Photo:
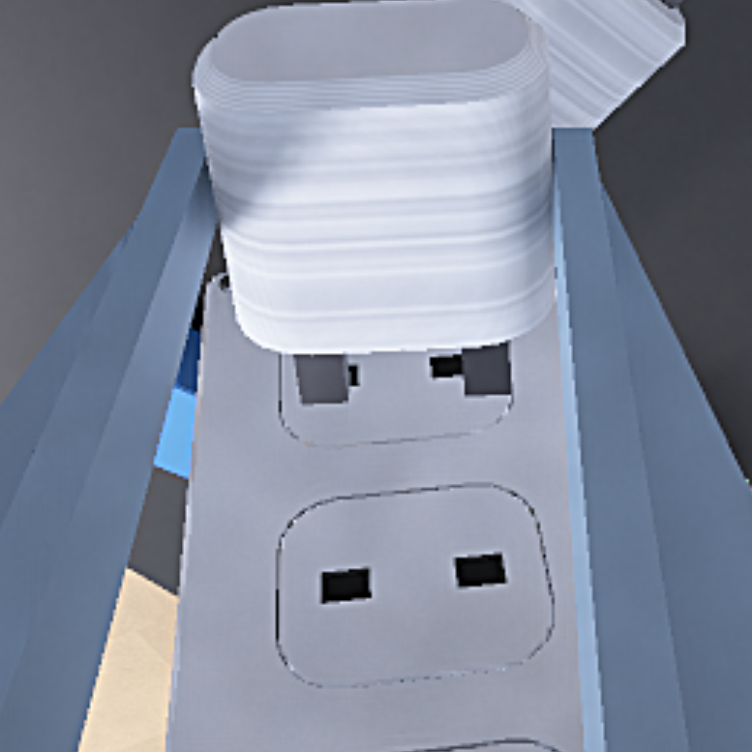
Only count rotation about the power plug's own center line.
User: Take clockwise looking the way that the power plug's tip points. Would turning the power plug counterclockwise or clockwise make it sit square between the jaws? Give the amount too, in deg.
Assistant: 1 degree clockwise
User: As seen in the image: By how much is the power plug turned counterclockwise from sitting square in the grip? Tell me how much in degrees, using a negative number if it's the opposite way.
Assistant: +1
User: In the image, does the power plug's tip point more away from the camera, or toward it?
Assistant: away
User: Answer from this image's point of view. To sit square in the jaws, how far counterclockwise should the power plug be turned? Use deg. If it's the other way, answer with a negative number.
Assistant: -1
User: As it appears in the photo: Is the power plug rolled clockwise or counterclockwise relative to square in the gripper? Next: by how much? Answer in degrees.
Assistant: 1 degree counterclockwise
